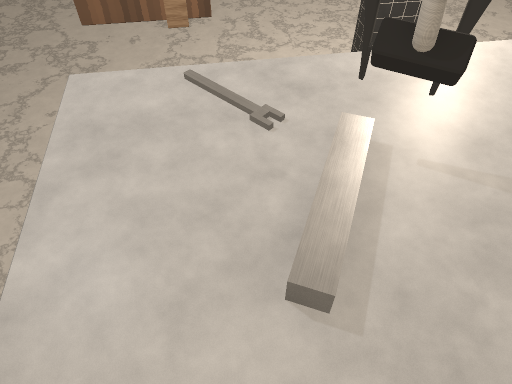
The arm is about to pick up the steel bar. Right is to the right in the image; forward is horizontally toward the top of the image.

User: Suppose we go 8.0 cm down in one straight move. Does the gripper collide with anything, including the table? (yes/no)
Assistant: yes
